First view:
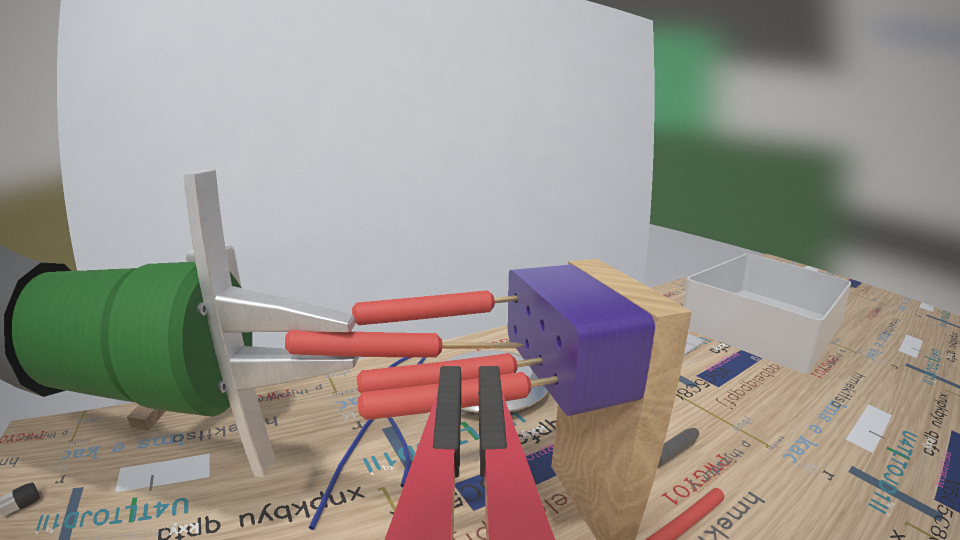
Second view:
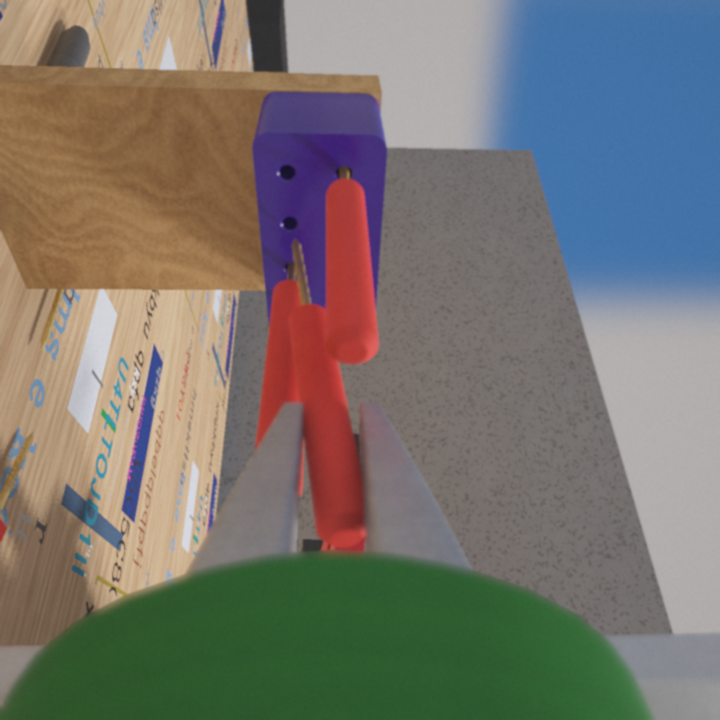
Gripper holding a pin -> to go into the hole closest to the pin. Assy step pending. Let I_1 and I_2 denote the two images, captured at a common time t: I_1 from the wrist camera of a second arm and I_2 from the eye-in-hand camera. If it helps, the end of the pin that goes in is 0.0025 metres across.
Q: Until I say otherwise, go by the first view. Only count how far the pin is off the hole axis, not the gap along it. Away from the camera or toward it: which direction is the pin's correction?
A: Away from the camera.
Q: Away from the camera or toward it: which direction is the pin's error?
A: Toward the camera.
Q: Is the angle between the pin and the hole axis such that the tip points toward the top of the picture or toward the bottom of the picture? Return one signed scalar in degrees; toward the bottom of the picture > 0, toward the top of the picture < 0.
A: 7
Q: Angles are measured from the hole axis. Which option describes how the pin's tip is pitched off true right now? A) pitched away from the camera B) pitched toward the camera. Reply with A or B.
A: A
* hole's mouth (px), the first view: [526, 344]
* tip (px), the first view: [524, 345]
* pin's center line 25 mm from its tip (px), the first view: [464, 345]
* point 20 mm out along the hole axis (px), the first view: [480, 350]
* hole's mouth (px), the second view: [289, 224]
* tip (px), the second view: [294, 238]
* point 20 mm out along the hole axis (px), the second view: [285, 264]
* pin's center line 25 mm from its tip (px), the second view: [303, 291]
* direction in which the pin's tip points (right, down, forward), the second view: [-0.17, -0.68, 0.71]
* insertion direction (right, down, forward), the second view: [-0.04, -0.69, 0.73]
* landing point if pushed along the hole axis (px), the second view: [295, 234]
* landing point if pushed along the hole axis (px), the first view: [529, 344]
